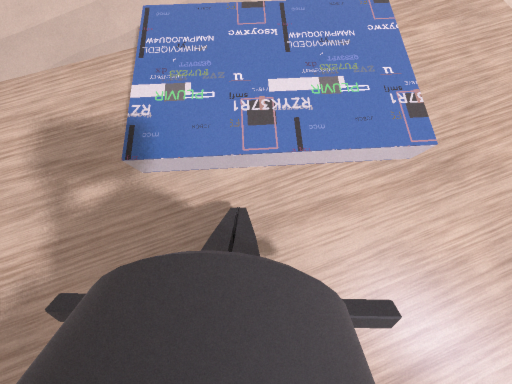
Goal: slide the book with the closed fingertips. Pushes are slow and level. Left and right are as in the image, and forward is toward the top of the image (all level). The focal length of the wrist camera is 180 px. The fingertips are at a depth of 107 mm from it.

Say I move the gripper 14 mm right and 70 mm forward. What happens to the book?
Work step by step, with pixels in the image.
The push goes from (238, 213) to (261, 112).
In the image, it goes mostly up.
The center of mass is at (272, 79).
The push's line passes through the center of mass.
Pushing up, through the center of mass, slides it with almost no turn.
Answer: It slides along with almost no turn.

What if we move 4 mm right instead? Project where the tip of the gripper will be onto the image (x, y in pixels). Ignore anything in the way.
(245, 213)

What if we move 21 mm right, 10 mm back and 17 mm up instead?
(278, 228)

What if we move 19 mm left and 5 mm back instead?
(206, 221)

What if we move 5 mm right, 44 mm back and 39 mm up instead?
(240, 330)

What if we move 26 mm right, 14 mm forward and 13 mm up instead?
(284, 184)
